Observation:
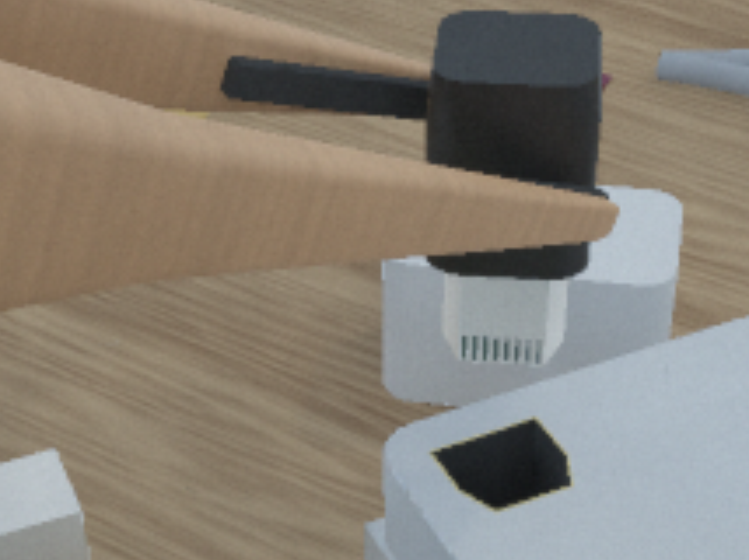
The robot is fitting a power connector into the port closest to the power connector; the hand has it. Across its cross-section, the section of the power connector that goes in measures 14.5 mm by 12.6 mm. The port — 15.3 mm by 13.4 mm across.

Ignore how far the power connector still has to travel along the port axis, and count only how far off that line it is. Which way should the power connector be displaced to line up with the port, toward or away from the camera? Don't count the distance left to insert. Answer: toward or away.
toward
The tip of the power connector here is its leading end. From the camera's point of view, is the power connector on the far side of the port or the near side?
The far side
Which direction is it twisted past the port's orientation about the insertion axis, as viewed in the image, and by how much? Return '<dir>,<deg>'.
clockwise,32
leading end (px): (503, 332)
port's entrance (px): (508, 466)
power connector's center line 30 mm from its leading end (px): (514, 115)
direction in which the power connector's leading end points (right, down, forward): [0.02, 0.75, 0.66]
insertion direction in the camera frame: [0.02, 0.75, 0.66]
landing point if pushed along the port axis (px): (498, 454)
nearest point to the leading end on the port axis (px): (514, 343)
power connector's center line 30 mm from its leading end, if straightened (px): (512, 116)
